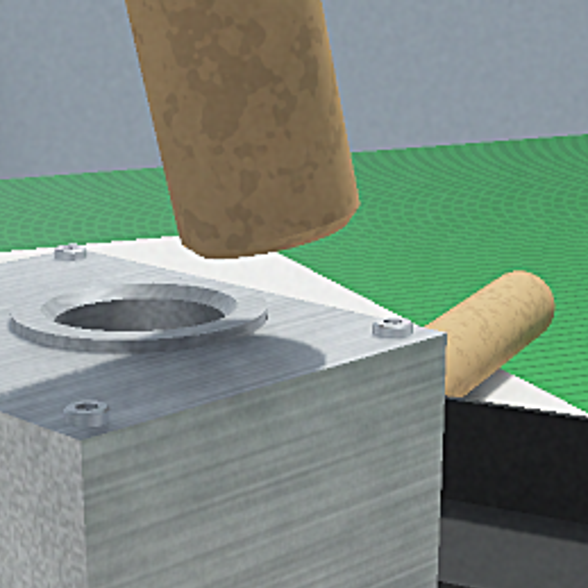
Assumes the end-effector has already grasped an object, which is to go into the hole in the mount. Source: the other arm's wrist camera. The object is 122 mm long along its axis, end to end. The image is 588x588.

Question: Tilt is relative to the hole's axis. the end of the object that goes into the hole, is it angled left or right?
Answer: right
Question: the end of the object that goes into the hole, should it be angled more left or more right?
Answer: left
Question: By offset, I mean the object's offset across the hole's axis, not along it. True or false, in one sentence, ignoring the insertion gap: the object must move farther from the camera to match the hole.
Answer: True, it must move farther from the camera.
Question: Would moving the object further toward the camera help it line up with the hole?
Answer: No
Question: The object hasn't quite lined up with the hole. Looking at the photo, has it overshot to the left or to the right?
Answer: It has overshot to the right.
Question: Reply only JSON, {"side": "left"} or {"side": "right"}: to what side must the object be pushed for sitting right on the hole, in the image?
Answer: {"side": "left"}
